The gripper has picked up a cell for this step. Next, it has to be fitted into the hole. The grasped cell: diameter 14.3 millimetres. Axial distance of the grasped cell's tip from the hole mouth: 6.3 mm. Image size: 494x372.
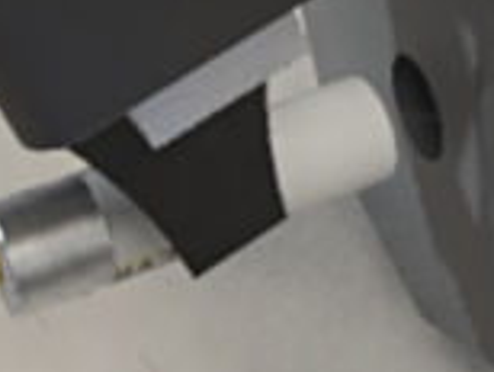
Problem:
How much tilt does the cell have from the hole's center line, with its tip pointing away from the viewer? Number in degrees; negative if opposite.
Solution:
4
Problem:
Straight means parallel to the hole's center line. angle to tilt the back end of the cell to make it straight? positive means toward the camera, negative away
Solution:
-4°
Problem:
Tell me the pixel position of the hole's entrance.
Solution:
(416, 107)
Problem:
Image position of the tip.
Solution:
(370, 126)
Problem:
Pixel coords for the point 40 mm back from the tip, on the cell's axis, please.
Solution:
(79, 233)
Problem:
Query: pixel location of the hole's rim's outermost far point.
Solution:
(398, 113)
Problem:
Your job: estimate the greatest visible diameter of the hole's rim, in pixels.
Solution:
114 px
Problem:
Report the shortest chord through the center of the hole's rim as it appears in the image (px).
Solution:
40 px
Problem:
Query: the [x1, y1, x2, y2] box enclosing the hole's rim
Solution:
[391, 53, 443, 161]
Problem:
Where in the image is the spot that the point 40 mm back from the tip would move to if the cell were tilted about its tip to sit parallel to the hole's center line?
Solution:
(73, 228)
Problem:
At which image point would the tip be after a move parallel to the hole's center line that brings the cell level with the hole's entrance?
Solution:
(413, 112)
